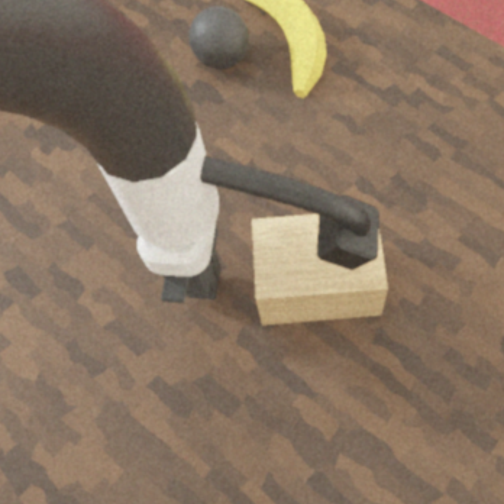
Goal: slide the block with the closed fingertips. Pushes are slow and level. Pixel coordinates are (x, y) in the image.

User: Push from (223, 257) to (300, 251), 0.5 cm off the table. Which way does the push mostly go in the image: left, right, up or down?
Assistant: right

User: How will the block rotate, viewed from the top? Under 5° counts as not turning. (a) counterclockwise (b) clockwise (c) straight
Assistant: b
